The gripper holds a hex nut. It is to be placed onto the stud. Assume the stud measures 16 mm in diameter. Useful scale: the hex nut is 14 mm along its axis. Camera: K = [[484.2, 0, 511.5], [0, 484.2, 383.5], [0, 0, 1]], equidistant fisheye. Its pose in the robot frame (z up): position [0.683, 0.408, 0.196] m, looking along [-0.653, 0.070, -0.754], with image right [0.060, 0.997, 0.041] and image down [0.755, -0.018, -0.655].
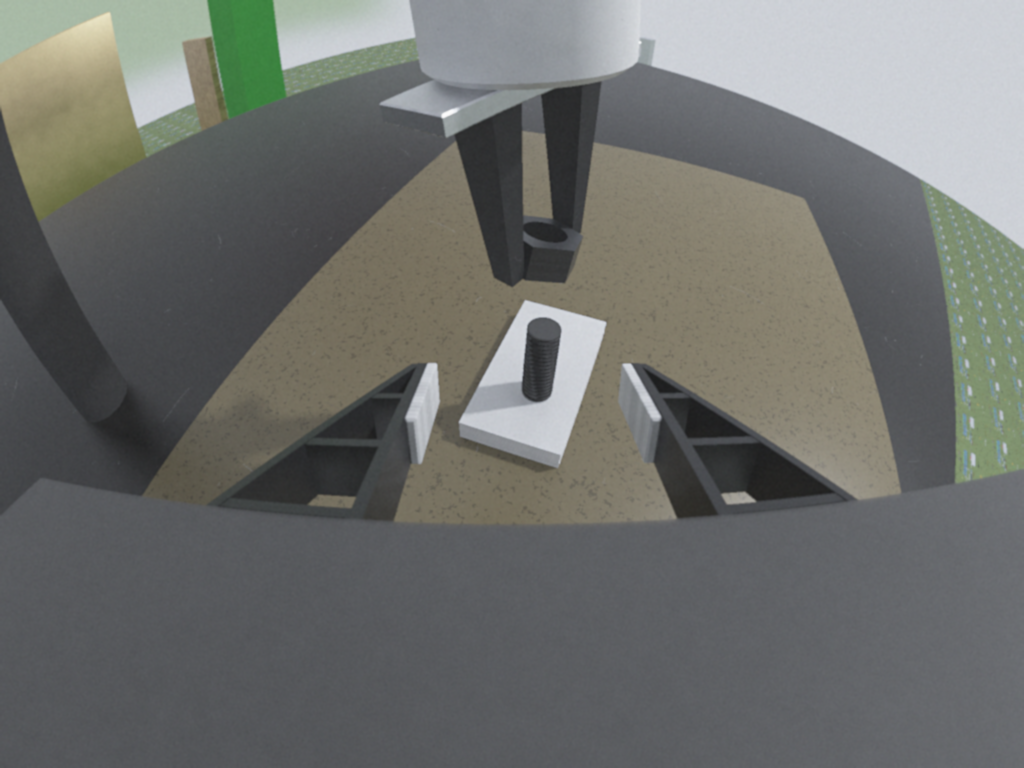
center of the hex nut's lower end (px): (536, 264)
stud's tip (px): (544, 327)
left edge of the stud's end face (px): (527, 326)
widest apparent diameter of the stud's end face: 33 px
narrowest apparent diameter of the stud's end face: 22 px
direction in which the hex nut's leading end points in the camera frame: [-0.19, 0.72, 0.67]
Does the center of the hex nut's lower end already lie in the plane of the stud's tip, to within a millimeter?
no
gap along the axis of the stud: 39.1 mm
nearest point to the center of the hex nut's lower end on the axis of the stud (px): (553, 253)
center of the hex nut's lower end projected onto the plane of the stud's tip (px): (530, 339)
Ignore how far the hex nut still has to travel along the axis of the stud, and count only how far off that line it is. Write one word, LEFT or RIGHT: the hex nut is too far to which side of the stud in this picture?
LEFT
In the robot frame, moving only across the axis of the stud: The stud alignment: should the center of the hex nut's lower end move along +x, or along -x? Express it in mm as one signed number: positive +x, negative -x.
-7.6
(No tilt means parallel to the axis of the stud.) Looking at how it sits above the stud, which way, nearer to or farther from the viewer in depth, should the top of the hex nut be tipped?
Toward the viewer
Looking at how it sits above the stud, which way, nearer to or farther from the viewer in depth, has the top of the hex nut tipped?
Away from the viewer
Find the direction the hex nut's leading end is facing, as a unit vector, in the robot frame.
[0.09, -0.15, -0.98]
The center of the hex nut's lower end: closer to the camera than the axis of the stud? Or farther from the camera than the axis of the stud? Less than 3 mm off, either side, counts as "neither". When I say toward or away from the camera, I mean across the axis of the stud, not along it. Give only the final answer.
closer
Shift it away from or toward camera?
Away
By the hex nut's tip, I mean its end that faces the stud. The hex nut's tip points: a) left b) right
a
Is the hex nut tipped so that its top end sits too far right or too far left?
right
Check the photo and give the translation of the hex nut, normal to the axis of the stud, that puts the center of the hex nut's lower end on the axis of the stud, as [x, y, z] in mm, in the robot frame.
[-7.6, 7.0, 0.0]
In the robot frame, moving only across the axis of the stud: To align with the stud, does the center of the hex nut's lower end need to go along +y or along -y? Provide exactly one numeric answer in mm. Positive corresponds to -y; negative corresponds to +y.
-7.0
